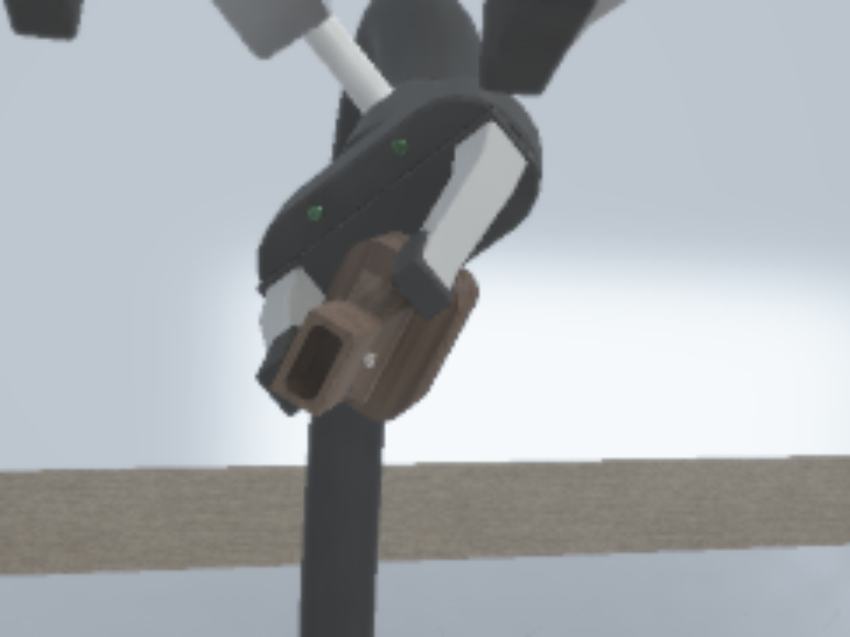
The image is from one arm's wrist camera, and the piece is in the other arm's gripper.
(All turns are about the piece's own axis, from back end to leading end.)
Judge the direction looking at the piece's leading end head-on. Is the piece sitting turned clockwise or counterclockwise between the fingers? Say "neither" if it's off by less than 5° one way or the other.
Counterclockwise

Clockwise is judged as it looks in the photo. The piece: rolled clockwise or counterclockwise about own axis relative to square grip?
Counterclockwise
